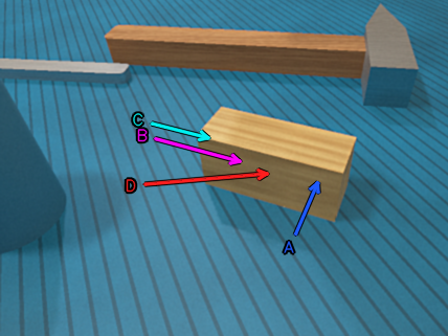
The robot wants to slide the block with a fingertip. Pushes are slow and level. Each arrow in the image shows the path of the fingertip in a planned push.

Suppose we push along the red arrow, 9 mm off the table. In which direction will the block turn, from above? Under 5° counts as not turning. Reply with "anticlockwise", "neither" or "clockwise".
clockwise
